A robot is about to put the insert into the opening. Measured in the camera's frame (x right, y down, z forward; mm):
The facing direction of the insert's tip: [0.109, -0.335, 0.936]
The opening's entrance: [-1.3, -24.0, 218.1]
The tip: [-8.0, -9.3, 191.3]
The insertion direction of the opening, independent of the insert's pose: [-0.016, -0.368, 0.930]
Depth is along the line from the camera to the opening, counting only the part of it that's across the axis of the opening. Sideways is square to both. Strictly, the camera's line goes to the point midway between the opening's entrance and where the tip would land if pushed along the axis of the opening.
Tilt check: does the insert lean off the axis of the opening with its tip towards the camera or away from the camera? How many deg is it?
Away, 2 deg

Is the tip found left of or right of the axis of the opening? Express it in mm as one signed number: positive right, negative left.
-7

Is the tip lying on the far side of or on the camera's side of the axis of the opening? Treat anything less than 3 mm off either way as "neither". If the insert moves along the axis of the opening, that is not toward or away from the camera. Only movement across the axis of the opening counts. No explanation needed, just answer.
Far side

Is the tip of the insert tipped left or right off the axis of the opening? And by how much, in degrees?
Right, 7 deg
